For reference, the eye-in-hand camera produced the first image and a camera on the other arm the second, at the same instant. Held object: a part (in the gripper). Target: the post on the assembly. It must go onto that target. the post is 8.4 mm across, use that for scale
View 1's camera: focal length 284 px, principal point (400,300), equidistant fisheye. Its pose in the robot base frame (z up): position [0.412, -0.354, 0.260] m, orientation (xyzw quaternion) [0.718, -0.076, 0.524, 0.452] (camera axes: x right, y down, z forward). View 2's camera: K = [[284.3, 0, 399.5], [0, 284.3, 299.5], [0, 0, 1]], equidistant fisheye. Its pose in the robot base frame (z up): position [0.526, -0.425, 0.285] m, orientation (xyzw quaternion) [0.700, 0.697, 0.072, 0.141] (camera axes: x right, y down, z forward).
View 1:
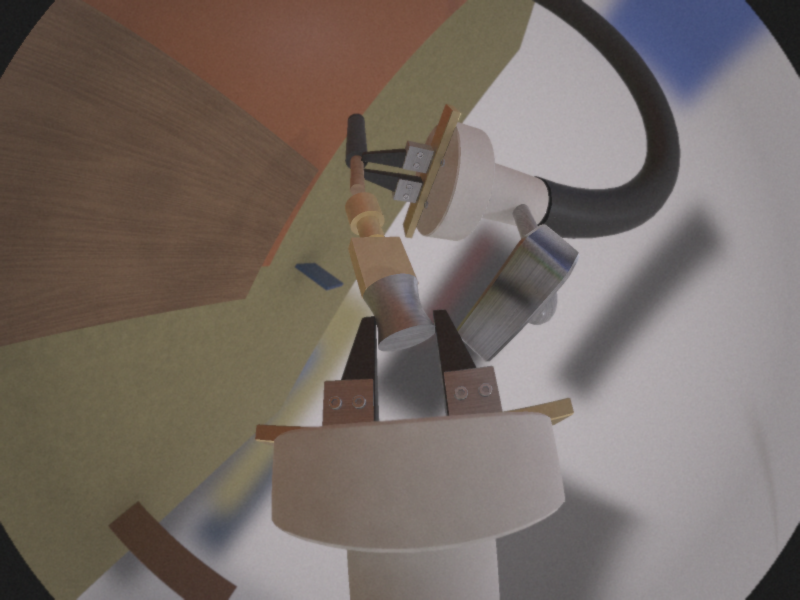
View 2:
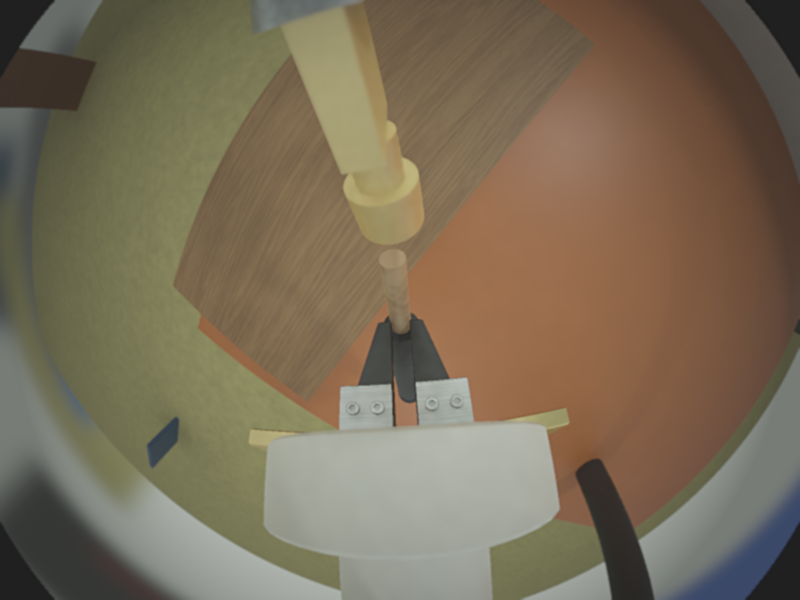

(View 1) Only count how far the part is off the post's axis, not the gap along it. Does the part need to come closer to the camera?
No.
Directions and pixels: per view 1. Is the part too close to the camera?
Yes.
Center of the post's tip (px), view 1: (357,190)
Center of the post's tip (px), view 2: (392,258)
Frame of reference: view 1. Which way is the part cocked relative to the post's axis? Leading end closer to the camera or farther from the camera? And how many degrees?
Closer, 8°
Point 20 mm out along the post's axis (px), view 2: (385,203)
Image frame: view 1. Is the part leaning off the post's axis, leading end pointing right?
No
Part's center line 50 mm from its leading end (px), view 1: (388,284)
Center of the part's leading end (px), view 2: (391,218)
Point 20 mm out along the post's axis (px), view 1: (358,210)
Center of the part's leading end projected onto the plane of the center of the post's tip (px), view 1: (360,188)
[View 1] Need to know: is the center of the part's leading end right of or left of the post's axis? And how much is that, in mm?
Right, 1.5 mm
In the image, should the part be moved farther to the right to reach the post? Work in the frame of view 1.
No
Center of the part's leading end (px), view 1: (361,204)
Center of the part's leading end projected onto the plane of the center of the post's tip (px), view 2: (396,261)
